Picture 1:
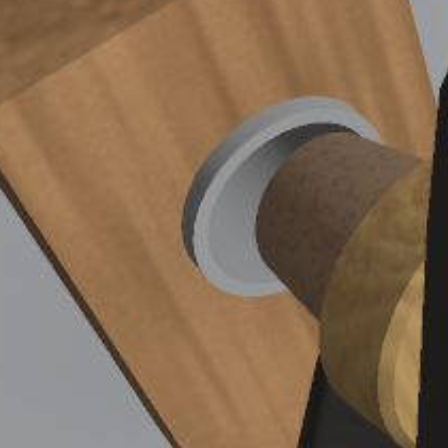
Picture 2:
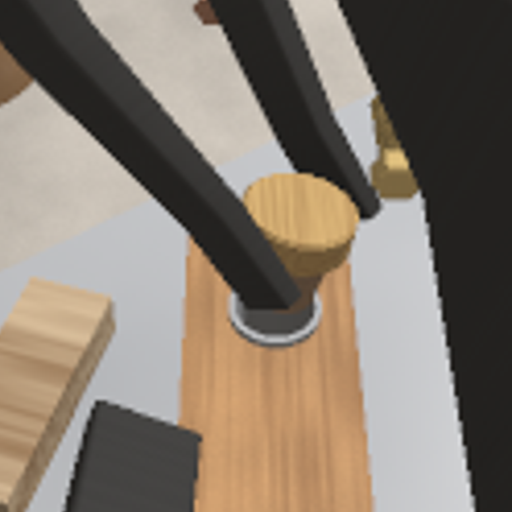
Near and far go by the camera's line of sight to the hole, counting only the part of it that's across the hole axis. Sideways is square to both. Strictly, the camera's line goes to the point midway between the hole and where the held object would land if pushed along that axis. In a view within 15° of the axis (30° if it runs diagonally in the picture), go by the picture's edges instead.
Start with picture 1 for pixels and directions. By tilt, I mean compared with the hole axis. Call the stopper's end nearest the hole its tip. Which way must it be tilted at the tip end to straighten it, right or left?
right
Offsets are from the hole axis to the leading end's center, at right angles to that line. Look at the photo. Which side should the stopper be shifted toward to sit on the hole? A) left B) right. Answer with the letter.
A
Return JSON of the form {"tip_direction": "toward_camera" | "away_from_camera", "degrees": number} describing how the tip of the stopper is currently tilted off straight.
{"tip_direction": "away_from_camera", "degrees": 4}
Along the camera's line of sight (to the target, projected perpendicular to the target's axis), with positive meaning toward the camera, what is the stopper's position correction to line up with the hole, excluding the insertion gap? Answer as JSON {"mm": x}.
{"mm": -1.3}
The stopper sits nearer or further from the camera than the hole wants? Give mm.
Nearer, 1.3 mm.
